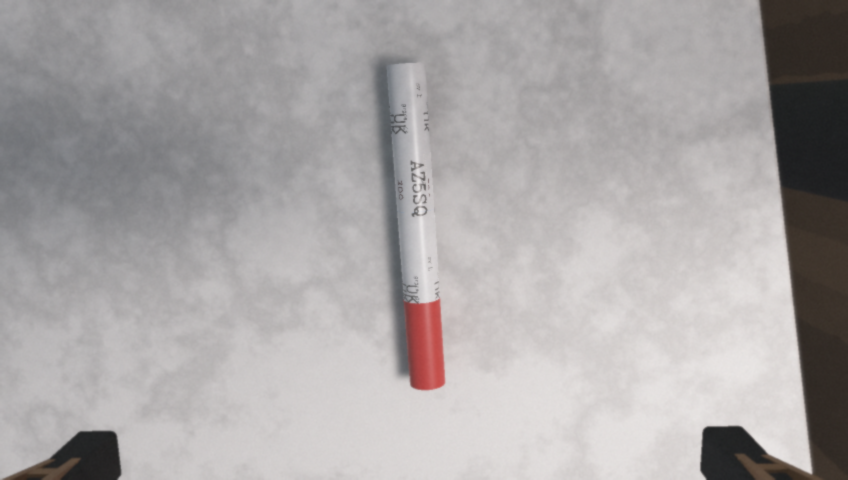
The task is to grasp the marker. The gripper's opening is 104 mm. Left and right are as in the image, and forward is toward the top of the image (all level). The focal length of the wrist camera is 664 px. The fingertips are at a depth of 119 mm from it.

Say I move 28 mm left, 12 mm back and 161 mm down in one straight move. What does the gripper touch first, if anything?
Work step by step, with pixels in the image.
Path of the gripper's tip: (407, 451) to (358, 284)
Height above the table: 181 mm to 20 mm
Nothing is in the way.
Answer: Nothing
